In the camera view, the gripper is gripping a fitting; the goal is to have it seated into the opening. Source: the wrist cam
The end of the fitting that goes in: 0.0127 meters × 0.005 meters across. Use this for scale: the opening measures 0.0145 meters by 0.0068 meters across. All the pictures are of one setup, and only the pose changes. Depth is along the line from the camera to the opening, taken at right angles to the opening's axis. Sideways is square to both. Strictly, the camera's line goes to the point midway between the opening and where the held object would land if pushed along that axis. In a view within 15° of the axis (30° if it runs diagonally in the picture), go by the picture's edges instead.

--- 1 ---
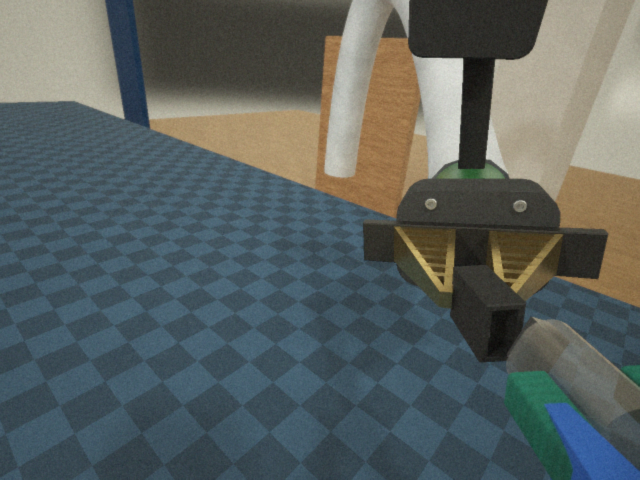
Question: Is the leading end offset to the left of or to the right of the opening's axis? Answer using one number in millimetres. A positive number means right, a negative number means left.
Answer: +4

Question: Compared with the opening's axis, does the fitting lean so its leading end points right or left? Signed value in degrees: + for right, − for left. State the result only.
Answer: 0

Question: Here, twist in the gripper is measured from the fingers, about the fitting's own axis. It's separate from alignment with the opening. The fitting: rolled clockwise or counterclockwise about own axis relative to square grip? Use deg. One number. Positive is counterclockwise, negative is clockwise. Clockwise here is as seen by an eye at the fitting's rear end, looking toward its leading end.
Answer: -23
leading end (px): (526, 338)
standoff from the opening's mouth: 2 mm

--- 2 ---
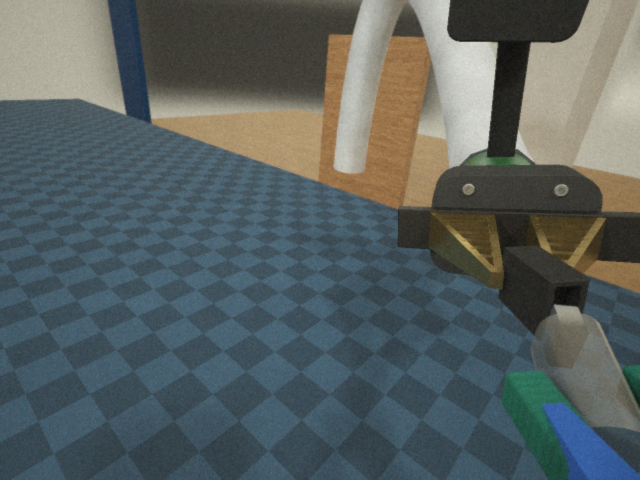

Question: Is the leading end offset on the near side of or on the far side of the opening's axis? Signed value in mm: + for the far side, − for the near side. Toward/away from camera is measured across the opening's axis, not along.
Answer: -3

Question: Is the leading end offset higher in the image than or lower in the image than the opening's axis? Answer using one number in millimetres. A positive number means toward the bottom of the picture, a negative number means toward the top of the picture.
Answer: +3

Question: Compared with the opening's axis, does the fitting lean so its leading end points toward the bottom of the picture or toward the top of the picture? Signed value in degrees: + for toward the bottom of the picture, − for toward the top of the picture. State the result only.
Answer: -22

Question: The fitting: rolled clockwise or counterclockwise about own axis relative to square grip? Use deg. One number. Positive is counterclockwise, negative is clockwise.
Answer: +2
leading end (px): (558, 322)
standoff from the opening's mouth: 4 mm

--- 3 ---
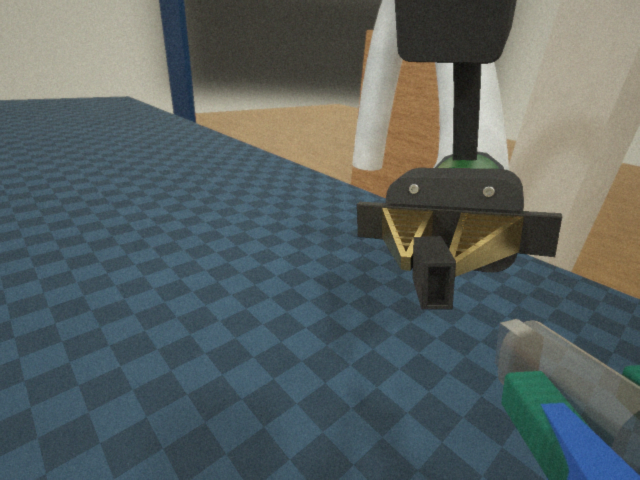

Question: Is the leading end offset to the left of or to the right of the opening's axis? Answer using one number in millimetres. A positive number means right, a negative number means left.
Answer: +10

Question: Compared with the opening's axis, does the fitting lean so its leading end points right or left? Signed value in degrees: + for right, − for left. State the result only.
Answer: -19

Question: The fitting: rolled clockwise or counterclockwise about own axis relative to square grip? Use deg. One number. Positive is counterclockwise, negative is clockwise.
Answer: 0
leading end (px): (504, 341)
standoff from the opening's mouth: 29 mm

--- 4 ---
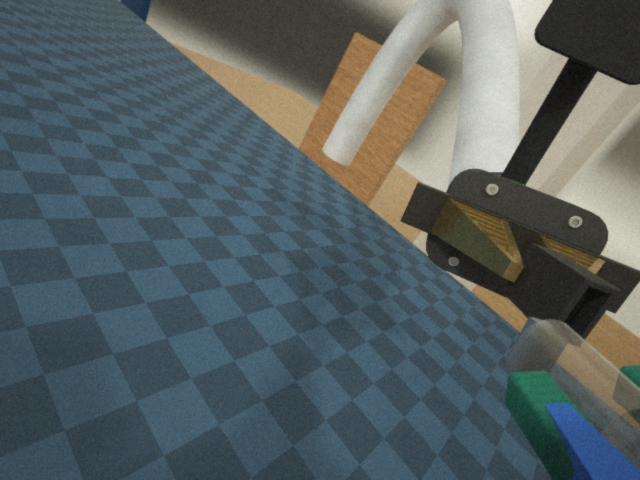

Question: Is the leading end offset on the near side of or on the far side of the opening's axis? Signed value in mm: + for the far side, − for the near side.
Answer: -6

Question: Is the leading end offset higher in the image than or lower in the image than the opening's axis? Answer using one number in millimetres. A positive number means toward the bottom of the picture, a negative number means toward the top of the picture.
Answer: +14

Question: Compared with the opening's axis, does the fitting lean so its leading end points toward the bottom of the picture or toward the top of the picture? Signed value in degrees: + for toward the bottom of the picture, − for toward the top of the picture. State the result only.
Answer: 0

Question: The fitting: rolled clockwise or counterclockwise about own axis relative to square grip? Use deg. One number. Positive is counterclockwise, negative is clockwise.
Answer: -20
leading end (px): (526, 338)
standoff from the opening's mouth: 1 mm

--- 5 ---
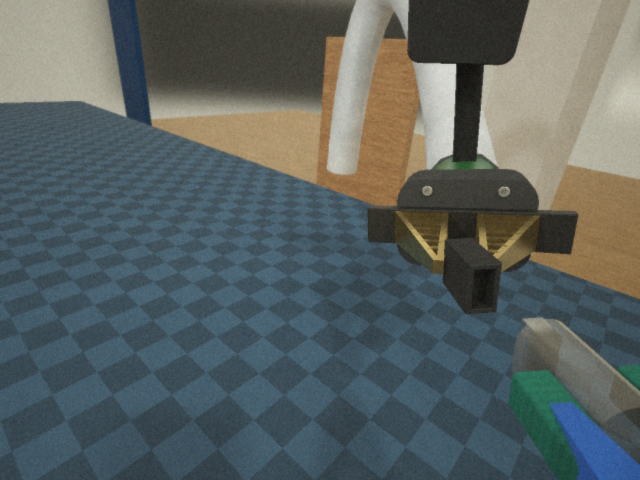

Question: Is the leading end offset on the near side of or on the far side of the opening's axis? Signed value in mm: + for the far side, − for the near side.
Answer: 0

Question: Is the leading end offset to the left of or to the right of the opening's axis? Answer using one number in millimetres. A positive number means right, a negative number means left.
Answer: 0

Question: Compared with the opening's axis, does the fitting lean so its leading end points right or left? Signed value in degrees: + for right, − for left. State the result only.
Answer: 0

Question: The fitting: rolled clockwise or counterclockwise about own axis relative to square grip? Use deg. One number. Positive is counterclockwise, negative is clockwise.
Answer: 0
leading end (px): (527, 338)
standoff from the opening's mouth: 26 mm

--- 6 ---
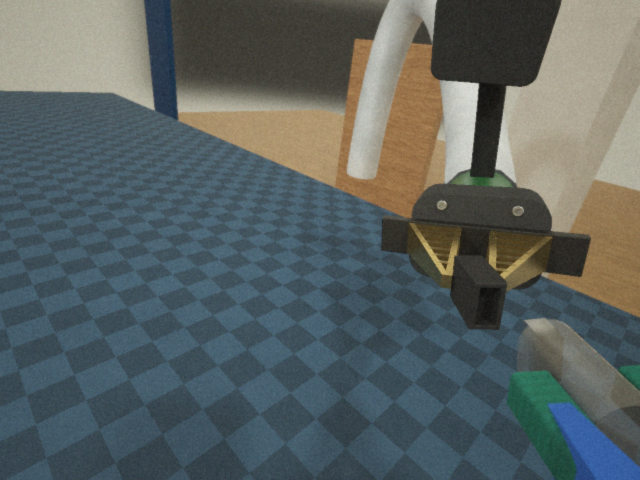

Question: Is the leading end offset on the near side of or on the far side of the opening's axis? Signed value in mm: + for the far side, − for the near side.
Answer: -6

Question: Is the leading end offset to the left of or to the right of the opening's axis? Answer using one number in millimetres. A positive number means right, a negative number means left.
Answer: +4

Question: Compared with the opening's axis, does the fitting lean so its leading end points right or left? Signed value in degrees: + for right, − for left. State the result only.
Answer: -1

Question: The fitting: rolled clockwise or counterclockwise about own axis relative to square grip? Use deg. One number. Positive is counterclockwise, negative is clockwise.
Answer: +6
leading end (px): (532, 339)
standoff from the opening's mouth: 28 mm

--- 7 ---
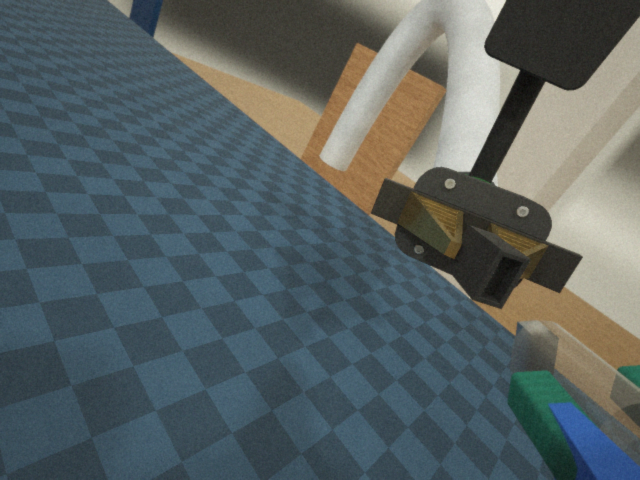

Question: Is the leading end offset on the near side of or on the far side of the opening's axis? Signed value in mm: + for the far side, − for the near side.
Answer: +3

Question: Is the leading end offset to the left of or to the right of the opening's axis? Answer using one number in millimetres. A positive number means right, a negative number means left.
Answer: -7

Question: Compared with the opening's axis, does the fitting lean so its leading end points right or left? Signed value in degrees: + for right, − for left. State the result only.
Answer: -3

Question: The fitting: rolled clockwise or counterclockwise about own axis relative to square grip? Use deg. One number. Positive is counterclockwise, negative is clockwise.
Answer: 0
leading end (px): (523, 341)
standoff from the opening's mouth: 20 mm
